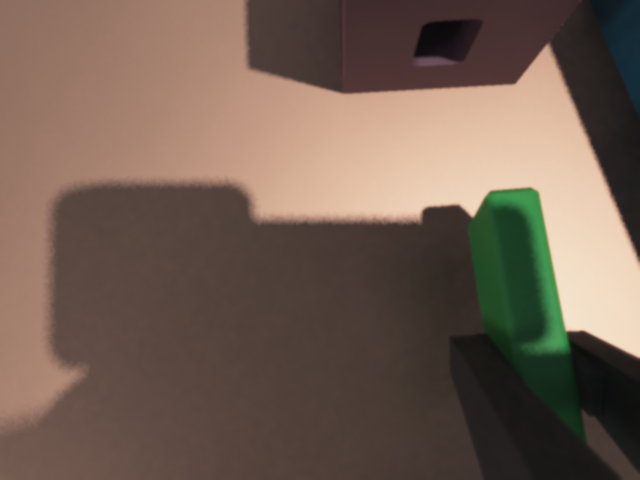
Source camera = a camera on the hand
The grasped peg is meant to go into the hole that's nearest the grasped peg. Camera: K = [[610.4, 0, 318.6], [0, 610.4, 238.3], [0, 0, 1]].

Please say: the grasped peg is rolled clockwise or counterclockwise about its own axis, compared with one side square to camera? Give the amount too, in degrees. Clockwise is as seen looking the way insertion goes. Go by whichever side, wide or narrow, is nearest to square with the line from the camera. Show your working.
Across its tip, its midline runs from (480, 207) to (519, 204)
Square to the camera, that would run from (479, 209) to (520, 202)
So it's rolled about 16° clockwise
Final answer: clockwise, 16°
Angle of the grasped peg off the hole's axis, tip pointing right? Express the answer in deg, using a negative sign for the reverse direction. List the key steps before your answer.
Tip at (500, 205)
30 mm back along its center line: (527, 367)
If it were straight, that would be at (512, 368)
The difference has a component of 13.7 px right
At about 5.91 px/mm, that's 13.7 / 5.91 = 2.3 mm
Its tail end leans asin(2.3 / 30) = 4° that way, so its tip points left
Final answer: -4
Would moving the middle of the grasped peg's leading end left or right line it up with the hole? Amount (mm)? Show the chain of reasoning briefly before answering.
Tip at (500, 205), hole at (444, 44)
Gap along the axis ≈ 30.5 mm
Pushed straight in, it lands at (487, 49)
Its miss has a component of 42.8 px right
Scale that way ≈ 5.45 px/mm
Offset = 42.8 / 5.45 = 7.9 mm
Final answer: left, 7.9 mm
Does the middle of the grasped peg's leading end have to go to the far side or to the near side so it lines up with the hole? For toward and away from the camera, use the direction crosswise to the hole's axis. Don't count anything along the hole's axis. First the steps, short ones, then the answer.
Tip at (500, 205), hole at (444, 44)
Gap along the axis ≈ 30.5 mm
Pushed straight in, it lands at (487, 49)
Its miss has a component of 11.3 px to the far side
Scale that way ≈ 2.08 px/mm
Offset = 11.3 / 2.08 = 5.4 mm
Final answer: near side
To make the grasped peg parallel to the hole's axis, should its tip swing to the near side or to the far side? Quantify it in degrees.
near side, 11°
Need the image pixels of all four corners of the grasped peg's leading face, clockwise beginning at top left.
(489, 190), (532, 186), (508, 218), (471, 221)
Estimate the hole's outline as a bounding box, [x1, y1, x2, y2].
[410, 18, 485, 66]
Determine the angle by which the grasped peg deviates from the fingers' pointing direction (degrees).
63°
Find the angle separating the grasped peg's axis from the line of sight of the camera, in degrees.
71°
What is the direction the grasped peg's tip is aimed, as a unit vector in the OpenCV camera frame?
[-0.07, -0.95, 0.31]
